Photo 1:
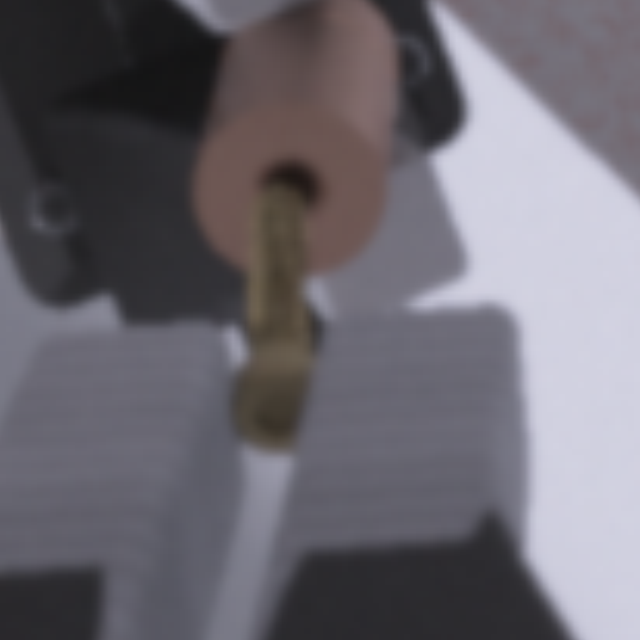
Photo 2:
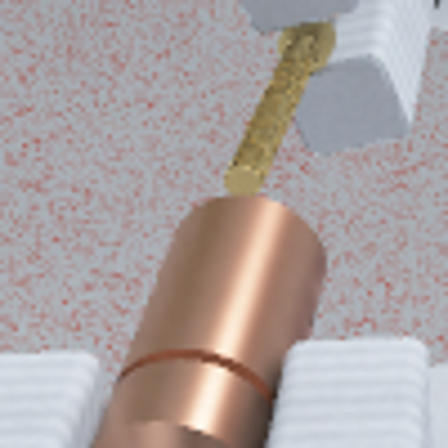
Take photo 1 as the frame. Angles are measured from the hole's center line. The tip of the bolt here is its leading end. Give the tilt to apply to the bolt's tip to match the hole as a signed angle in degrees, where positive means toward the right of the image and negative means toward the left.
+4°
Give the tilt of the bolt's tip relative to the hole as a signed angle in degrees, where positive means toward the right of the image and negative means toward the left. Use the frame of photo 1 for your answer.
-4°
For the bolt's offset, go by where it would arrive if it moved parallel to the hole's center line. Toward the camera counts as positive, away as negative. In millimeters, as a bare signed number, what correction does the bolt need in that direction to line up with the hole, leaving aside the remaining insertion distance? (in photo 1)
-3.0
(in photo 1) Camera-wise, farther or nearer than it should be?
Nearer
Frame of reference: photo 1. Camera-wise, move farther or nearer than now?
Farther
